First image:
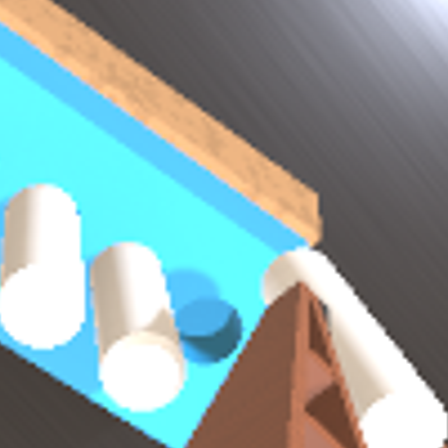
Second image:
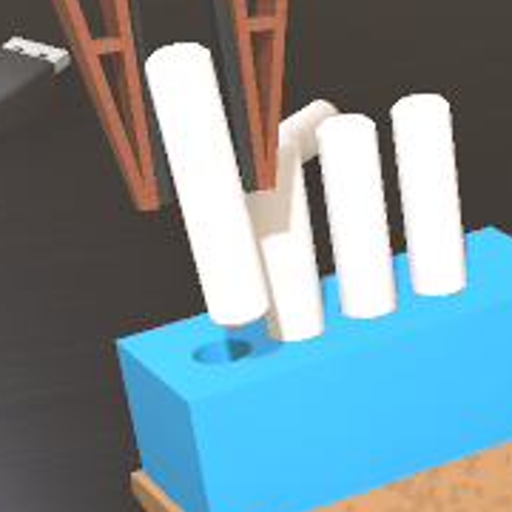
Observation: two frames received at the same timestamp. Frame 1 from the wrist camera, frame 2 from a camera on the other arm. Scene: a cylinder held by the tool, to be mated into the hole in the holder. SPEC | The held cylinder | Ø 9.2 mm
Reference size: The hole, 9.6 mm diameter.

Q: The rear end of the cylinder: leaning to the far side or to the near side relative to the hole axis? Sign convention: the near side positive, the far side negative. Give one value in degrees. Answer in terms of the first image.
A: -3.5
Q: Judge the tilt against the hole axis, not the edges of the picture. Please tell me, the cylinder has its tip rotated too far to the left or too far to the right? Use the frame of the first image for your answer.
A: Too far to the left.
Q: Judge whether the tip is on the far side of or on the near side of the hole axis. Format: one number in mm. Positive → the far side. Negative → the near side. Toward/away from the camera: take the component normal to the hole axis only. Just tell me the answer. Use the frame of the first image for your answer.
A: -6.3
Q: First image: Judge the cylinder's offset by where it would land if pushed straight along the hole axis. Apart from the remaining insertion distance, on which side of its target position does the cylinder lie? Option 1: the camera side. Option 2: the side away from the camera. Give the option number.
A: 1
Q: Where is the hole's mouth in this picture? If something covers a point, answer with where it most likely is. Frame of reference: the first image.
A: (207, 331)
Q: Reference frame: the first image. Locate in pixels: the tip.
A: (296, 281)
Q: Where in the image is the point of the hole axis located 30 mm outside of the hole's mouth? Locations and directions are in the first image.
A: (241, 435)
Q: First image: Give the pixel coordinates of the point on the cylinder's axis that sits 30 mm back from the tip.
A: (373, 393)
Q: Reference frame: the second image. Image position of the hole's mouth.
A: (222, 351)
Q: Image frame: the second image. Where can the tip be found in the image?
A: (241, 315)
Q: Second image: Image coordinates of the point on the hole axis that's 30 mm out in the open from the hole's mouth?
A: (188, 165)
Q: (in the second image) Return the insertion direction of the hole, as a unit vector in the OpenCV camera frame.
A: [0.10, 0.82, 0.57]
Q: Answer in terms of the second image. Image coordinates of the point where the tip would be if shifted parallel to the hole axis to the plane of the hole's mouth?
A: (253, 382)
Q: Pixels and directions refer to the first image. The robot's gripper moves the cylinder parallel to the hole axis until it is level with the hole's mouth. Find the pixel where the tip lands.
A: (279, 251)
